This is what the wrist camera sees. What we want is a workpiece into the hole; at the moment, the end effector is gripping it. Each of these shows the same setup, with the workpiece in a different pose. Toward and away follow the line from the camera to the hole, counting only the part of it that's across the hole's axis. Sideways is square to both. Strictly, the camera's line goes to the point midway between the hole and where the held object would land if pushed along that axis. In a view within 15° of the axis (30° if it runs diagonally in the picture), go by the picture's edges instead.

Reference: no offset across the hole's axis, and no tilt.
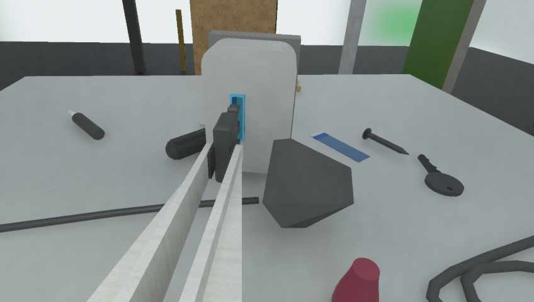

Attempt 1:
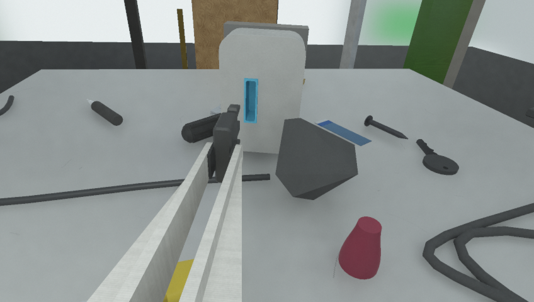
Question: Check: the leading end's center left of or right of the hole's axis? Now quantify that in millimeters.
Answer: left, 4.4 mm
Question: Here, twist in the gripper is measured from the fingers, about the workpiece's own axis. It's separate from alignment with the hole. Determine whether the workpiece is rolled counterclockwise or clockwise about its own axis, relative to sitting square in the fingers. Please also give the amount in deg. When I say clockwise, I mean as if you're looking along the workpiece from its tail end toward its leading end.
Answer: 0°
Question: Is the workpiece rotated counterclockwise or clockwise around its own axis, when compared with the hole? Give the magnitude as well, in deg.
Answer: 0°
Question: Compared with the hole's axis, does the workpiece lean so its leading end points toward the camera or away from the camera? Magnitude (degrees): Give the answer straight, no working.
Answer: 0°
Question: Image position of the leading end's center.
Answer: (235, 124)
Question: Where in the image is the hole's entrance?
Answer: (250, 101)
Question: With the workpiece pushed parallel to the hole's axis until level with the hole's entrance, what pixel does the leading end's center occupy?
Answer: (242, 105)

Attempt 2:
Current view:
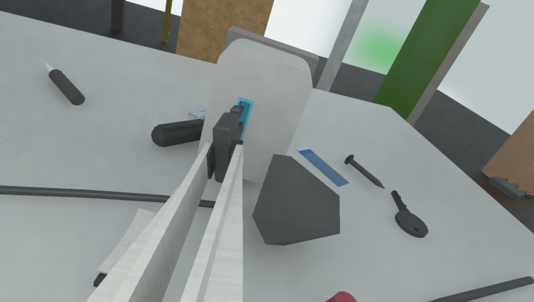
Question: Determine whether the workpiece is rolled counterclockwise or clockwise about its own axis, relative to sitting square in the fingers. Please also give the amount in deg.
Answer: 0°
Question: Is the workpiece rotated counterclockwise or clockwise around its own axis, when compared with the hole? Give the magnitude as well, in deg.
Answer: counterclockwise, 15°
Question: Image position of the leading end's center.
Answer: (238, 125)
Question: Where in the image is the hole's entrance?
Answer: (239, 123)
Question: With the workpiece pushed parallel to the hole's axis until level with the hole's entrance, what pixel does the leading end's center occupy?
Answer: (239, 123)

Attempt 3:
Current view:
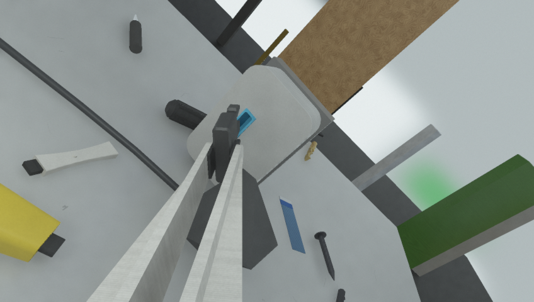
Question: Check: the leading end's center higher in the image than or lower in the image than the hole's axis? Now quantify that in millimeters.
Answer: higher, 3.4 mm
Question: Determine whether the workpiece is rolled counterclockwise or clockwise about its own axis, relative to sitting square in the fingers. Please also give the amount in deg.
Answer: counterclockwise, 1°
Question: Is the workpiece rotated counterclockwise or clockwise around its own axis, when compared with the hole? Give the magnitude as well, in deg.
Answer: counterclockwise, 40°
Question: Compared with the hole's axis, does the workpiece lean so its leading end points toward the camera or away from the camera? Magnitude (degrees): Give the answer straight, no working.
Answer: away, 11°
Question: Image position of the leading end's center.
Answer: (235, 124)
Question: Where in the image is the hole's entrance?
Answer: (234, 130)
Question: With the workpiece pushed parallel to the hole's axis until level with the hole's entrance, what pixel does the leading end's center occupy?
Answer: (242, 122)

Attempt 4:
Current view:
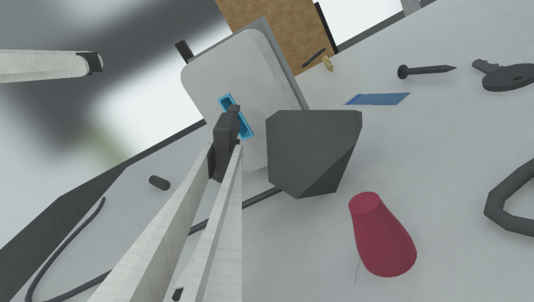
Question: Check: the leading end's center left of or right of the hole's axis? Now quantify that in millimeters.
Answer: right, 3.1 mm
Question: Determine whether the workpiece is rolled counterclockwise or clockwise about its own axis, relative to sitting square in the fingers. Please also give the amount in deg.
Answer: 0°
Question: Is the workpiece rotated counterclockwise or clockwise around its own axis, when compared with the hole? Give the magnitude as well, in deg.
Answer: clockwise, 31°
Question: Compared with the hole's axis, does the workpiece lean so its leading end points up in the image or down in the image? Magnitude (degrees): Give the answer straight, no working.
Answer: 0°
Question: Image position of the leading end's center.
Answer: (235, 124)
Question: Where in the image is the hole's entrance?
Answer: (235, 118)
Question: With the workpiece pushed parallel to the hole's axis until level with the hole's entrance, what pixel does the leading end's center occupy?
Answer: (240, 116)

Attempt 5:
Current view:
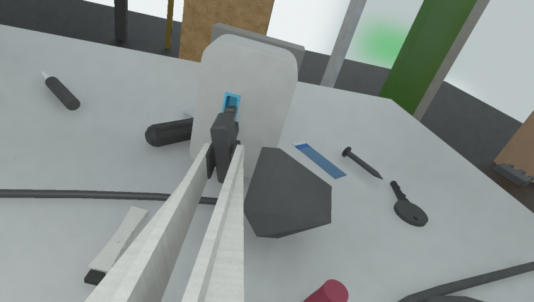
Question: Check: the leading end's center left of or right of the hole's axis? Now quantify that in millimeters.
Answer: right, 5.0 mm
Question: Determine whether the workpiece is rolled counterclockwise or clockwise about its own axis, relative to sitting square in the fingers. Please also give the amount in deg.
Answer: counterclockwise, 5°
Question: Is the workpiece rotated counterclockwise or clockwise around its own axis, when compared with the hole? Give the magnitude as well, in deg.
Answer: counterclockwise, 17°
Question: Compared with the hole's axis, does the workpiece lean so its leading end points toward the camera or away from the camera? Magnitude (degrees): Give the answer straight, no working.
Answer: away, 2°
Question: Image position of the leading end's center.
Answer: (233, 125)
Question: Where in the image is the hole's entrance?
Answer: (228, 118)
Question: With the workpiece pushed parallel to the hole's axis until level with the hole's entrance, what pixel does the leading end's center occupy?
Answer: (234, 123)

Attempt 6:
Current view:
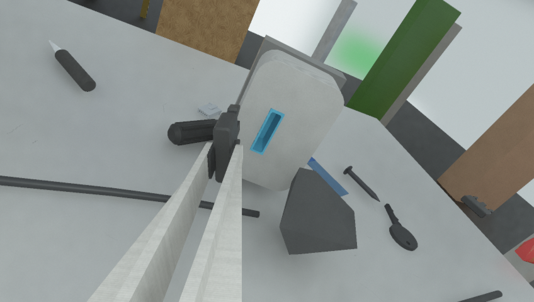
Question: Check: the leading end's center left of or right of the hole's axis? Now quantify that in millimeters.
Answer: left, 19.9 mm
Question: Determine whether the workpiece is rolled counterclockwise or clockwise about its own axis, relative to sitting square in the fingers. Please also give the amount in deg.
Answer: 0°
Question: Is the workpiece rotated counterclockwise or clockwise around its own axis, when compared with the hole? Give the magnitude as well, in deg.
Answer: counterclockwise, 23°
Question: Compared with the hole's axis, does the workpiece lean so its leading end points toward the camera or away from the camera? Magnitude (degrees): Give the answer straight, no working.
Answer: away, 1°
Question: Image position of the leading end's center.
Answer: (235, 124)
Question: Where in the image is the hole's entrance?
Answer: (266, 133)
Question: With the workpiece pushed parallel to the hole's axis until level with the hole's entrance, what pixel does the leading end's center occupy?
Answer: (235, 122)
